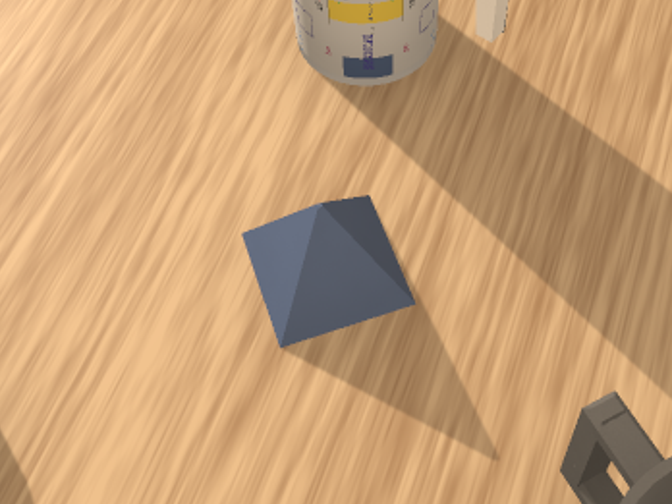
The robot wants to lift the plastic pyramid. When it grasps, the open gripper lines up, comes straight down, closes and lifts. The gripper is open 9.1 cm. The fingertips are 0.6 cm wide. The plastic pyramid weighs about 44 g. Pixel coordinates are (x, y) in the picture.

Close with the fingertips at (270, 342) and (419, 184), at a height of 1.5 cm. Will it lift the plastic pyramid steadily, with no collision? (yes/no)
no
